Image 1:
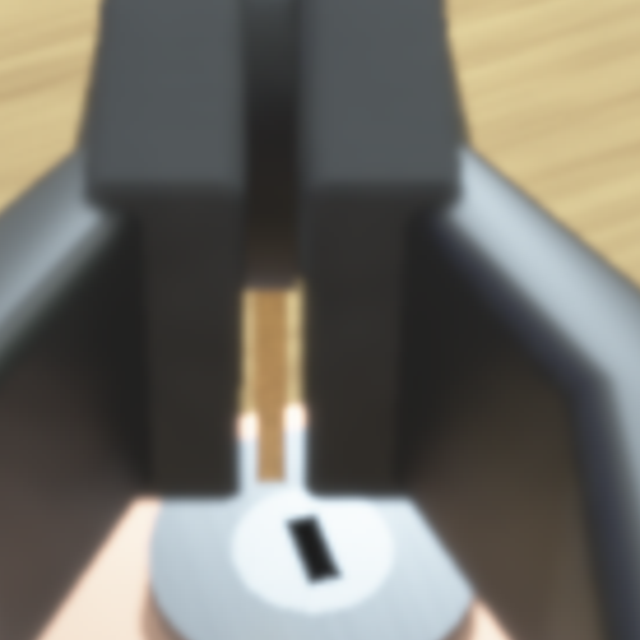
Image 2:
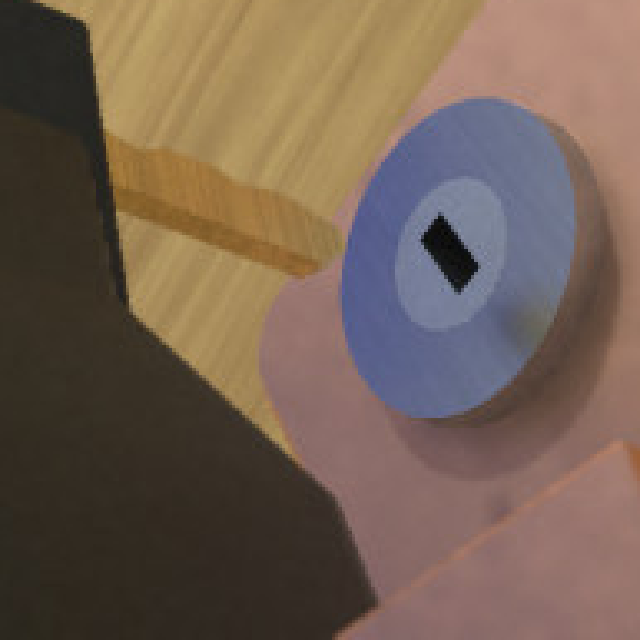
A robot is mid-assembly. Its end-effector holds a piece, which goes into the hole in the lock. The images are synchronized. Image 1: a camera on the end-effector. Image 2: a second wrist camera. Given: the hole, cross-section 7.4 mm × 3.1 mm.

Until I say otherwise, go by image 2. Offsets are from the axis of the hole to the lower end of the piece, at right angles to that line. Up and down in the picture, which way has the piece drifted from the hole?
Down
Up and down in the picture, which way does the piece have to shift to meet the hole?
Up
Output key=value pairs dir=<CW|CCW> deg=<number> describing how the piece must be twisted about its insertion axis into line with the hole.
dir=CCW deg=16.3
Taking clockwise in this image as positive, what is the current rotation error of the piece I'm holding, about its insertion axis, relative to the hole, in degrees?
+16.3°
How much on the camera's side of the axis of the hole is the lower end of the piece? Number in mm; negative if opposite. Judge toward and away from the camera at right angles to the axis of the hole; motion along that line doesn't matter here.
-1.7
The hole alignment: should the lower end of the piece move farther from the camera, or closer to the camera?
Closer
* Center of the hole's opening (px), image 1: (312, 548)
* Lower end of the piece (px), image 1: (270, 475)
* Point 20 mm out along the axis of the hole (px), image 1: (316, 372)
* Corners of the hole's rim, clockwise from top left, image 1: (281, 519), (317, 511), (344, 579), (307, 587)
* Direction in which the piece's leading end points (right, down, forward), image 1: [0.00, 0.78, 0.63]
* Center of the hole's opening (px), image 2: (449, 253)
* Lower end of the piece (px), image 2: (334, 248)
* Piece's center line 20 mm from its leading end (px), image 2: (129, 169)
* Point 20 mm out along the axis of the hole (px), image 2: (252, 175)
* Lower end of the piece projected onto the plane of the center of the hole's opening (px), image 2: (424, 283)
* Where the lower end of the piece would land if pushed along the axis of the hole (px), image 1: (269, 555)
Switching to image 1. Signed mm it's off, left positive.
3.4 mm
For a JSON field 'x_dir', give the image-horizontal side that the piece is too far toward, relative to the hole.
left
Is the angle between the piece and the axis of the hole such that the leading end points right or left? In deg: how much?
0.0°
